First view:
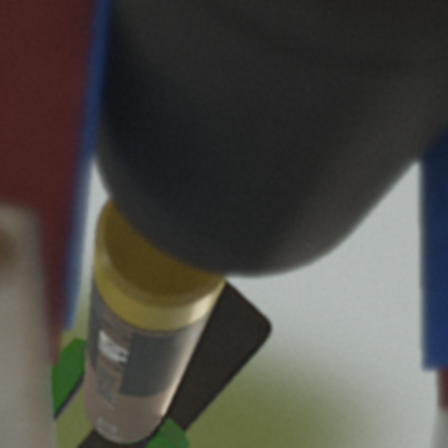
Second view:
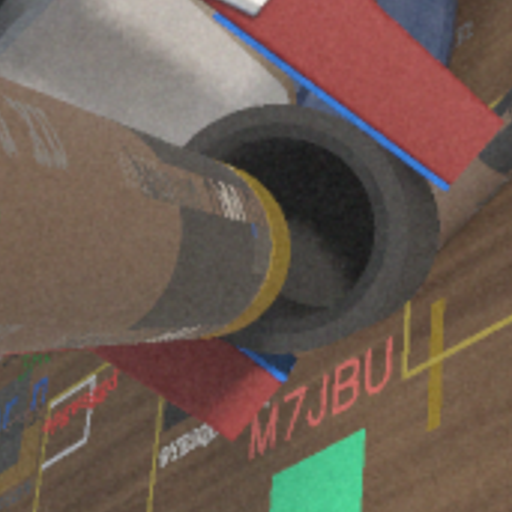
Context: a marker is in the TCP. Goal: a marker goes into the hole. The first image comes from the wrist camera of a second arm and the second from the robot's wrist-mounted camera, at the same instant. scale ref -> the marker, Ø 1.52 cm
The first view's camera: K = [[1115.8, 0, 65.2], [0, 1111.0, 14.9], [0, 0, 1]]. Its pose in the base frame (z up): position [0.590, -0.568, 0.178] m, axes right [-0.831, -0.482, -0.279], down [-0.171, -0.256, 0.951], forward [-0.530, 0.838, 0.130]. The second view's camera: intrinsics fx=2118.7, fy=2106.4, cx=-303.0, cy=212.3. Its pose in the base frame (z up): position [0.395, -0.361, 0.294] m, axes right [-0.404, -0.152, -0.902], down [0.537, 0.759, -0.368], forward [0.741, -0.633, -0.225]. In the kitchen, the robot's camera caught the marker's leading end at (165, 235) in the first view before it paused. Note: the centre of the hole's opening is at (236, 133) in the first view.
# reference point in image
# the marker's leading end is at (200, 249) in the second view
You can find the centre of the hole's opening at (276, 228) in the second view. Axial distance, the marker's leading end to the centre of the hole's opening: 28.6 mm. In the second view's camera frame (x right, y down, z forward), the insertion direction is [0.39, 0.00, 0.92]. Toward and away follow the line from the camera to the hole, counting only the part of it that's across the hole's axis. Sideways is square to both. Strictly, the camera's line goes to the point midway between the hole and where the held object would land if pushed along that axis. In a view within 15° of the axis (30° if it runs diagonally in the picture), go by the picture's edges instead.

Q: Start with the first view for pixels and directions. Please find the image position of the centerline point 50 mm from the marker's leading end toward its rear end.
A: (139, 340)

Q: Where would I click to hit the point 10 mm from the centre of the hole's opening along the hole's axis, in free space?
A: (218, 172)

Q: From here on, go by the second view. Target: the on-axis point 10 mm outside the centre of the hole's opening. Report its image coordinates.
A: (261, 229)

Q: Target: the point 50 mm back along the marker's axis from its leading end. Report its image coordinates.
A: (68, 230)

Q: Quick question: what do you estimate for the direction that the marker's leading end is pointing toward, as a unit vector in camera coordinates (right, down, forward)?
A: [0.39, 0.04, 0.92]

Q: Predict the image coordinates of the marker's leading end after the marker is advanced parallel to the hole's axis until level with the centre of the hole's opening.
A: (251, 246)

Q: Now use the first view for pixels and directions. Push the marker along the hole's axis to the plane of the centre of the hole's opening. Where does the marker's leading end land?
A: (202, 138)

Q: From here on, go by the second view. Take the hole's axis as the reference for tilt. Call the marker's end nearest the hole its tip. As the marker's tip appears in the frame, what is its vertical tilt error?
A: Tip tilted down

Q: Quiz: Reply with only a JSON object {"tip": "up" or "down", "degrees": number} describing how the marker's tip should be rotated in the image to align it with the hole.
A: {"tip": "up", "degrees": 2.1}

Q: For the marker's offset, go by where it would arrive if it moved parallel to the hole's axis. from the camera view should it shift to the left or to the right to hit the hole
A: to the right

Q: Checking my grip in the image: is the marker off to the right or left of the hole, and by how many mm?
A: Left, 2 mm

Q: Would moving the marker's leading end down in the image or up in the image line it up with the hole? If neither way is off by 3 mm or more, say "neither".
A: neither

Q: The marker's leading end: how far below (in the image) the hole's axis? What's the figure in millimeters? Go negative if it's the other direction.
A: 2

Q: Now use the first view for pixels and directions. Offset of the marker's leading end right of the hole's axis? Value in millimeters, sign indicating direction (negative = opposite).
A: -2

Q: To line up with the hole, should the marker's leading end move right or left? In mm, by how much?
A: right, 2 mm
